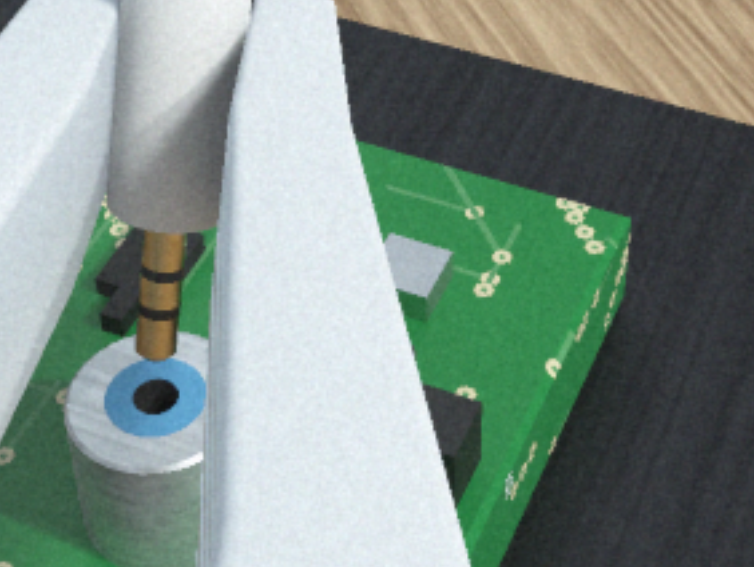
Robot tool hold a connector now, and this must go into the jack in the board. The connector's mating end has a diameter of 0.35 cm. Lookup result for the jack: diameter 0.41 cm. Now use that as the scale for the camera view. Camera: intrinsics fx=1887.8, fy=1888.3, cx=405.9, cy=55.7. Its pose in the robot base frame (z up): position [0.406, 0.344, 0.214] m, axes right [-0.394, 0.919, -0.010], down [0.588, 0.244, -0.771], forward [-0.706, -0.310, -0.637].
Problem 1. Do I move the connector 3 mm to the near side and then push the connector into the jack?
No. That move goes the wrong way. Tilt the connector's top 11 deg left and 16 deg to the near side, pivoting on its tip. Move the connector 3 mm to the far side. Then push it straight in.

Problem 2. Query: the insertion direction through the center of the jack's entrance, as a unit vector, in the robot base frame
[0.00, 0.00, -1.00]

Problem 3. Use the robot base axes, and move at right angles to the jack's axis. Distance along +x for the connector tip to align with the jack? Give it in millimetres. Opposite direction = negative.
-2

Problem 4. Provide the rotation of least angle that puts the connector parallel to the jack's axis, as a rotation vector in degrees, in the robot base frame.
[0, 20, 0]

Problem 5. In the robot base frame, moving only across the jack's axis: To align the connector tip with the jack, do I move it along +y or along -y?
-y

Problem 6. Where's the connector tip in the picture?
(155, 354)

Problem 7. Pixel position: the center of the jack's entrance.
(155, 396)

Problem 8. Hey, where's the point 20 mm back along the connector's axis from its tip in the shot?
(174, 137)

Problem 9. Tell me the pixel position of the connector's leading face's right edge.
(169, 354)

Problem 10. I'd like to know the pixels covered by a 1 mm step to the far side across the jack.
8.7

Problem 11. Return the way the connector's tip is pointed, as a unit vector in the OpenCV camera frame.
[-0.13, 0.92, 0.36]

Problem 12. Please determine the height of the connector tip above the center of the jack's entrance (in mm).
9

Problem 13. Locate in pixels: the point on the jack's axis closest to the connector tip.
(146, 329)
